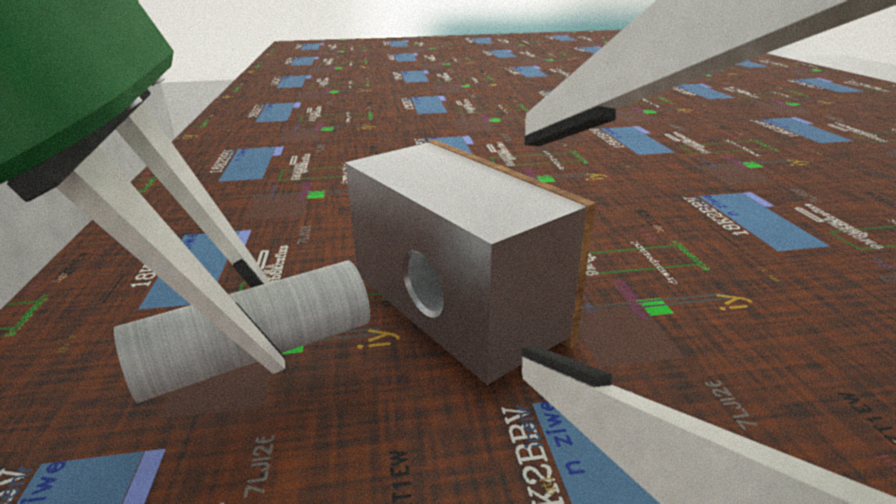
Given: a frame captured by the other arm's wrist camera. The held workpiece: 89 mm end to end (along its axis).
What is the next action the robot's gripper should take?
Tilt the held workpiece's rear end 4° down in the image and 6° towards the camera, pivoting on its tip. Move the held workpiece 7 mm down in the image and 2 mm towards the camera. Then push it straight in.
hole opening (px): (422, 284)
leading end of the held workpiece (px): (356, 292)
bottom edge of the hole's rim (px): (433, 313)
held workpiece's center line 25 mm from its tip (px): (300, 310)
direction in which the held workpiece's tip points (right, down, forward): [0.86, -0.26, 0.44]
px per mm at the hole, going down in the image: 2.2
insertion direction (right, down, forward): [0.79, -0.30, 0.53]
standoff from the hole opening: 30 mm
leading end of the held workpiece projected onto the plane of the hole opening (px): (414, 269)
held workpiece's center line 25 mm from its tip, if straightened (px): (302, 313)
